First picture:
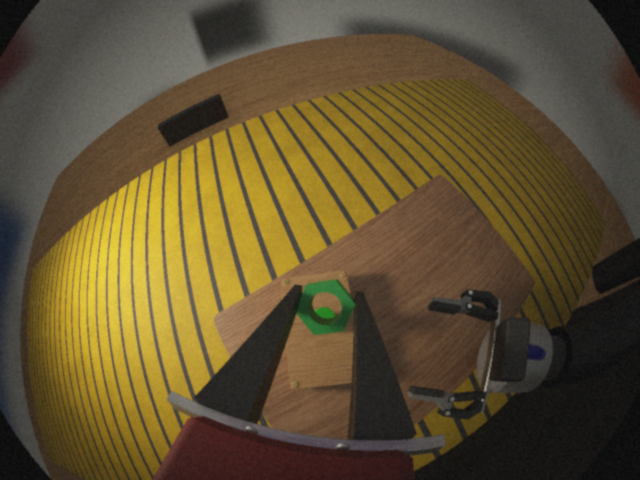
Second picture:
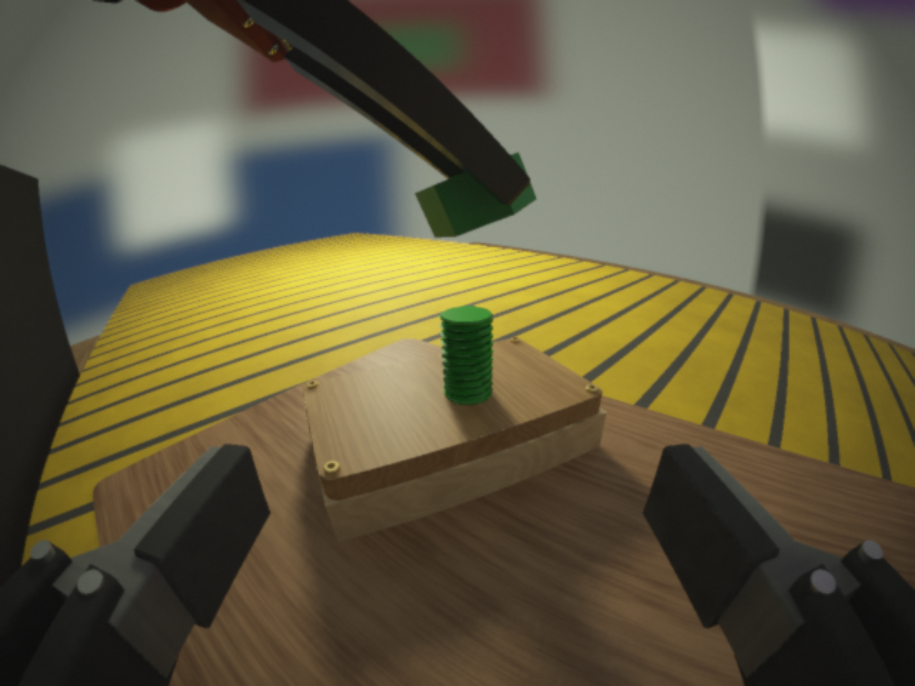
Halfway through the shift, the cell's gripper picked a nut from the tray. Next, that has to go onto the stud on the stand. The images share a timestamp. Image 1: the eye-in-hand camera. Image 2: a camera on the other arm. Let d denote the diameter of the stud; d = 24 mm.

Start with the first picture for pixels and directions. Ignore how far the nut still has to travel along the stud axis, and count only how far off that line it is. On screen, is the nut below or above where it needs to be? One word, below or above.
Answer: above

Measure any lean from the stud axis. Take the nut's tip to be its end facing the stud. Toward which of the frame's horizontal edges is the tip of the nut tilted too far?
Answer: Toward the top edge

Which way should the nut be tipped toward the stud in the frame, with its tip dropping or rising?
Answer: dropping

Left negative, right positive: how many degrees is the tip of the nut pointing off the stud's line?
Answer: 5°

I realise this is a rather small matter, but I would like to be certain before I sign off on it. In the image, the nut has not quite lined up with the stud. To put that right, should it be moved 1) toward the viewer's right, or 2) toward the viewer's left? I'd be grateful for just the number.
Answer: 2
